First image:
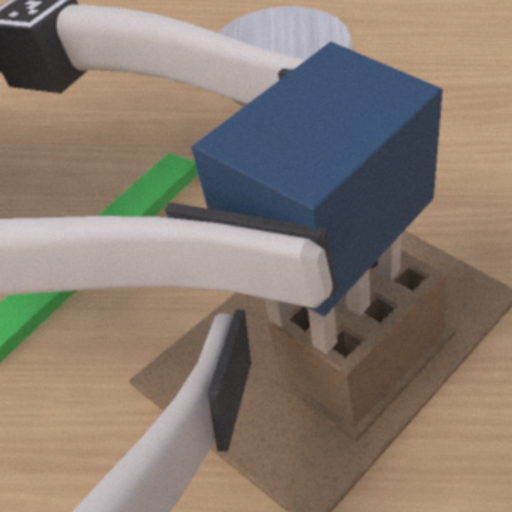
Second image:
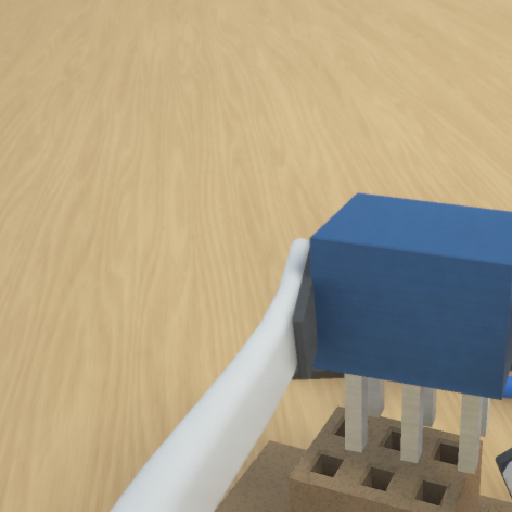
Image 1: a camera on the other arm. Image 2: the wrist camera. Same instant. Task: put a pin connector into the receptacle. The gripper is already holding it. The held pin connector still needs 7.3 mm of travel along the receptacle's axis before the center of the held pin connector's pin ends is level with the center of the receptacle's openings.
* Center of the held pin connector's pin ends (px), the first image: [336, 294]
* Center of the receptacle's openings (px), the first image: [358, 296]
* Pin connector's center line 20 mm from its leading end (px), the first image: [331, 233]
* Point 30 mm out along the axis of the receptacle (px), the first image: [347, 201]
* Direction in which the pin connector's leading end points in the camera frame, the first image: [-0.04, 0.62, 0.78]
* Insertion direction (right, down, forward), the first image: [0.02, 0.66, 0.75]
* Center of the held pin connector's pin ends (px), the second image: [418, 437]
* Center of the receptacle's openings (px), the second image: [388, 457]
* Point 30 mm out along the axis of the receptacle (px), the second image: [387, 344]
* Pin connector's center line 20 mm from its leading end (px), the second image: [421, 357]
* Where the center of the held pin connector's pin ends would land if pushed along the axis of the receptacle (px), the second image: [418, 464]
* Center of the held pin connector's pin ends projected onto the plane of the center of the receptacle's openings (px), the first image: [339, 315]

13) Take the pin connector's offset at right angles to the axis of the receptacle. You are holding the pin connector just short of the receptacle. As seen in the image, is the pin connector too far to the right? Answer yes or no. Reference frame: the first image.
No

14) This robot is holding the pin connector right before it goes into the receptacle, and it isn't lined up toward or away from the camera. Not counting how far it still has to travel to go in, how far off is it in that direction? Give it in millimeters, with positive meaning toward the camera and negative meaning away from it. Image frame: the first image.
+4.9 mm

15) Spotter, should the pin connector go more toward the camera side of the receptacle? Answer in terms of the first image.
No

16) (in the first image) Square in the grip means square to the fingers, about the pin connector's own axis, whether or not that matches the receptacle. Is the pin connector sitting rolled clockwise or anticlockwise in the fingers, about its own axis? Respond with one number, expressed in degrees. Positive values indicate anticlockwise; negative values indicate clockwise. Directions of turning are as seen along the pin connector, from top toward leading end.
-15

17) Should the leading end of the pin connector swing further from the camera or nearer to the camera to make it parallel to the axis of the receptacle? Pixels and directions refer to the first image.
Nearer

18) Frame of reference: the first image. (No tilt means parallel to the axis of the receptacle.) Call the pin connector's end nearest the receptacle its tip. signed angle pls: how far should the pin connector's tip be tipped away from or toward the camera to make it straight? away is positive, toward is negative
-3°

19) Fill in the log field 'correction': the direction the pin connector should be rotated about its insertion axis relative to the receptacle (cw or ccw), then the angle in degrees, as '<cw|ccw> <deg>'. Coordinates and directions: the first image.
cw 5

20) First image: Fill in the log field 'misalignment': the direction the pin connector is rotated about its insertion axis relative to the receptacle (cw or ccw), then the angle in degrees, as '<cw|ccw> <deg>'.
ccw 5

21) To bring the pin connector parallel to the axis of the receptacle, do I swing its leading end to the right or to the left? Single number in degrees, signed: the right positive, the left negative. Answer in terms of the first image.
3

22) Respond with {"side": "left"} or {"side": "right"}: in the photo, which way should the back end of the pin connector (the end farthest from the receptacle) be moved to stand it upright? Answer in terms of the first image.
{"side": "left"}
